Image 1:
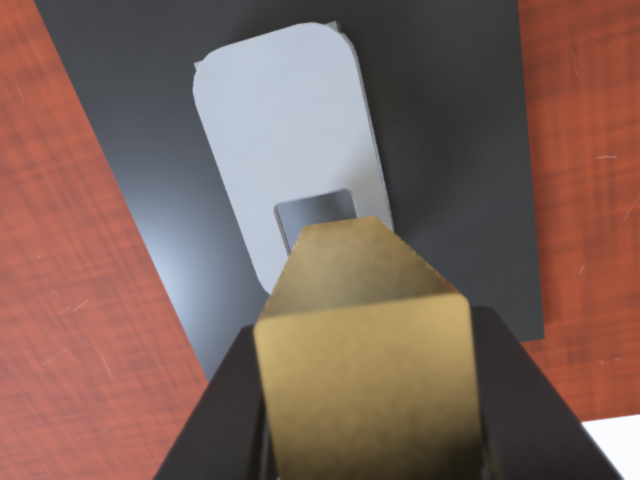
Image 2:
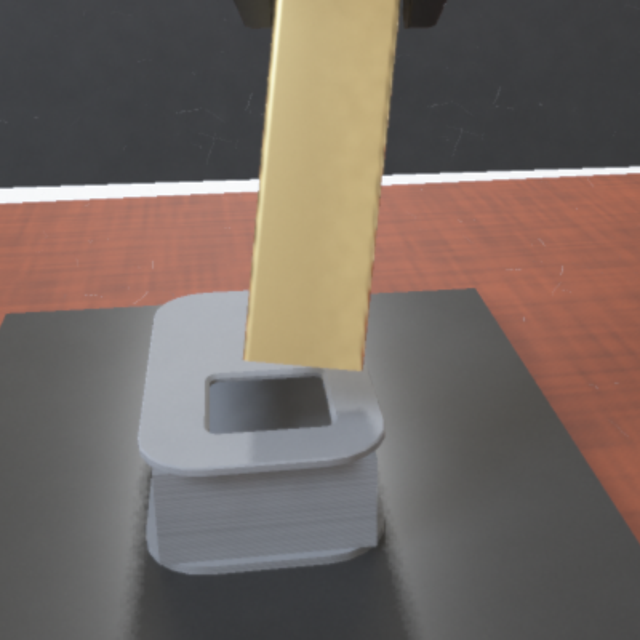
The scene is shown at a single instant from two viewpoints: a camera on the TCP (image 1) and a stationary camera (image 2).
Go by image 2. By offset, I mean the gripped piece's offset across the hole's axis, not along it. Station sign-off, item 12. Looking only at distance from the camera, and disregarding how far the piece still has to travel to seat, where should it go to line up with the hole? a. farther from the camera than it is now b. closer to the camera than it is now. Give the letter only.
a

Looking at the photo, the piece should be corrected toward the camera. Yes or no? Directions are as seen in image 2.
No

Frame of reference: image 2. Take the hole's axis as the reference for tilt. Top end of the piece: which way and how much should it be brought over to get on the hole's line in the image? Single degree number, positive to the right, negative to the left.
-7.1°

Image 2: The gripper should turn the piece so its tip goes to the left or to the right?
So the tip goes to the right.

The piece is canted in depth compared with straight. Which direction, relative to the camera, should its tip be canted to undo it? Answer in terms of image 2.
Away from the camera

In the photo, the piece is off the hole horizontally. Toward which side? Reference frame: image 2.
The right side

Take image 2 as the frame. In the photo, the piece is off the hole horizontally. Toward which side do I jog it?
The left side

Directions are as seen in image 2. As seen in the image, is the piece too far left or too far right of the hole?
Too far right
